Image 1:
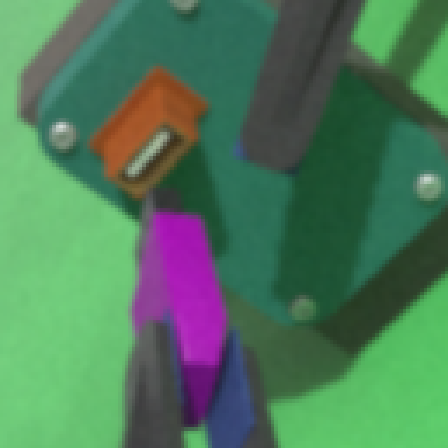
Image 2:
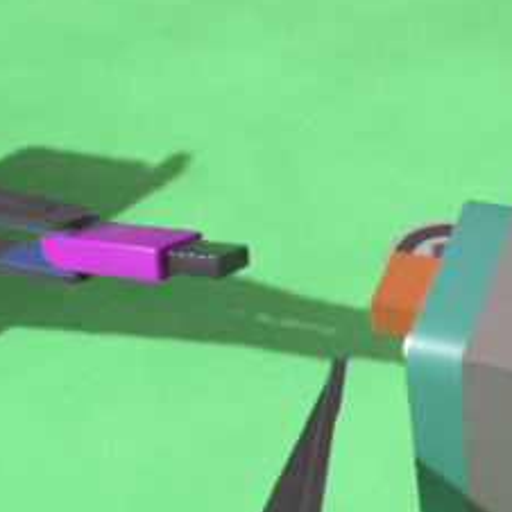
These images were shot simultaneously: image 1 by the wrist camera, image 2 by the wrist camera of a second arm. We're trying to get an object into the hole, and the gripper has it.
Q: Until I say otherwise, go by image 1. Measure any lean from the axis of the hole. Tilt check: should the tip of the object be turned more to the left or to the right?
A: right
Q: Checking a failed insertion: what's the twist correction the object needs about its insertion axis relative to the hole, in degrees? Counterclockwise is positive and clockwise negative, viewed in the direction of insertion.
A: -28°
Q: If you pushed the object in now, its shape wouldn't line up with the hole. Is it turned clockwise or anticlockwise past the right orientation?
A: It's turned anticlockwise past it.
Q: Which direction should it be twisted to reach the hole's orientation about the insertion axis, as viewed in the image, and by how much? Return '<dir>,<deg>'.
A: clockwise,28
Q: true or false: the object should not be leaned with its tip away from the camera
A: false
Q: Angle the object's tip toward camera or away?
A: away
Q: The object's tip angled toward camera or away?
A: toward
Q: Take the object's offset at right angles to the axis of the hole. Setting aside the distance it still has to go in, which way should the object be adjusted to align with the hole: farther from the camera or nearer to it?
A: Farther
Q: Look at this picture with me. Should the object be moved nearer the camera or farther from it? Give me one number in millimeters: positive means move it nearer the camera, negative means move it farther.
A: -4.5 mm
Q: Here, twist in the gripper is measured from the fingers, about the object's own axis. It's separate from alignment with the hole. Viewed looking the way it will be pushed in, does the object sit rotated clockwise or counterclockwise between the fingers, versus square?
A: counterclockwise
